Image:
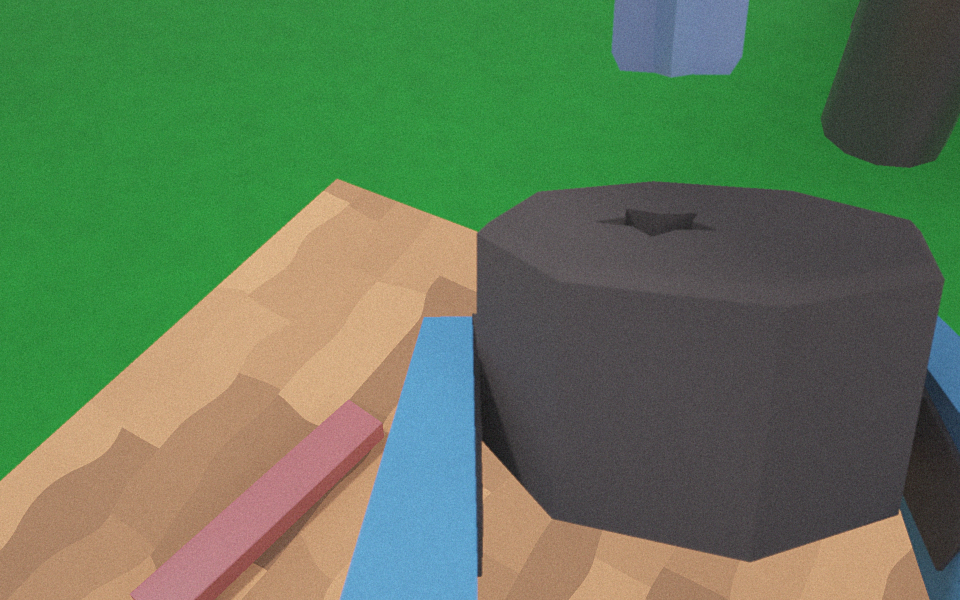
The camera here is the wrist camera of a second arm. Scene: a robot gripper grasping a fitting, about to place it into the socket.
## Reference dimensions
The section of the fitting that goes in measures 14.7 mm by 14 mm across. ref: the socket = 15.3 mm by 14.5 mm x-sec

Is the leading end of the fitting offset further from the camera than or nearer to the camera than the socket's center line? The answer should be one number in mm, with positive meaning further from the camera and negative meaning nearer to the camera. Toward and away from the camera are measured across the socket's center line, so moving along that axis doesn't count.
1.1

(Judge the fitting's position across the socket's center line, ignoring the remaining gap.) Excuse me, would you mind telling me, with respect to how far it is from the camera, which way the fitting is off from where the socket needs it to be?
Too far from the camera

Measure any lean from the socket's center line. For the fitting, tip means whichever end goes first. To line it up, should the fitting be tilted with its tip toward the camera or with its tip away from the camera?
Tilt it 3° with its tip toward the camera.

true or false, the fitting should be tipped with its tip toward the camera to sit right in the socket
true

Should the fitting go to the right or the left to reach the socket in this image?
The left

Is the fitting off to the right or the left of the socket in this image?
The right

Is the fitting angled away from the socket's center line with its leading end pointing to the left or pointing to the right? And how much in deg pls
Left, 1°
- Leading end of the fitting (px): (675, 70)
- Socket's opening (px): (657, 221)
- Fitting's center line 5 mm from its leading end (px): (679, 26)
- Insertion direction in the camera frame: [0.00, 0.95, 0.33]
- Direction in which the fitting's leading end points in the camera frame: [0.00, 0.92, 0.38]

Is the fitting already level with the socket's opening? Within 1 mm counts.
No
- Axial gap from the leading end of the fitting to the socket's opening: 18.2 mm
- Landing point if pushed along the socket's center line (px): (663, 220)
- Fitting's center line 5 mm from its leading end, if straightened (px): (678, 26)
